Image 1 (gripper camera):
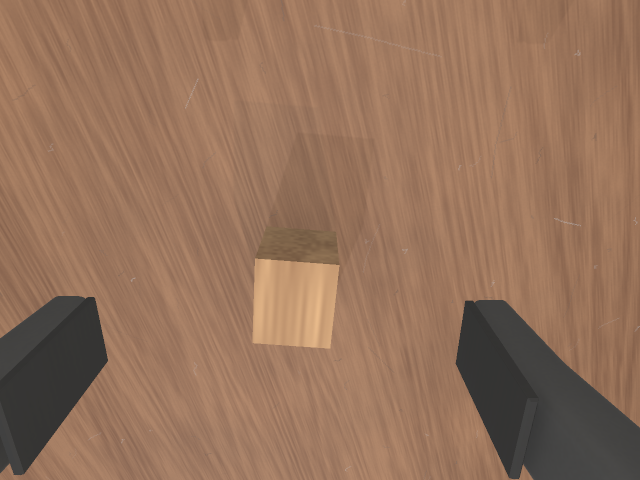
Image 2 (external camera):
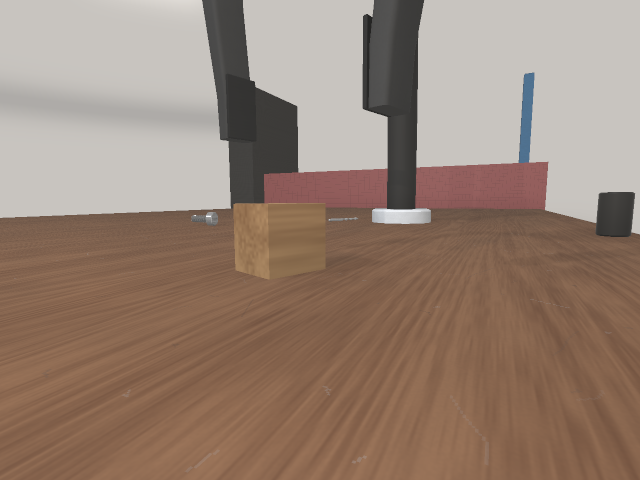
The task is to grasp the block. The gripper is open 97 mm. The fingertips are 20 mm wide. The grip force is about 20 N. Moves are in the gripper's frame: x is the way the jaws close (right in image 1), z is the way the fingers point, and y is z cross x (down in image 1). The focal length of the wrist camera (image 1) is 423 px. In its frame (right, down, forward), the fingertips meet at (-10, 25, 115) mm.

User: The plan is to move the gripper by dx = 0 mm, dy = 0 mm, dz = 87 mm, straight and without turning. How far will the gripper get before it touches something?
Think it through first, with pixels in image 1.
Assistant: Path of the gripper's tip: (281, 330) to (297, 225)
Height above the table: 73 mm to -13 mm
After 75 mm, a finger hits the table at (413, 214).
Answer: About 75 mm
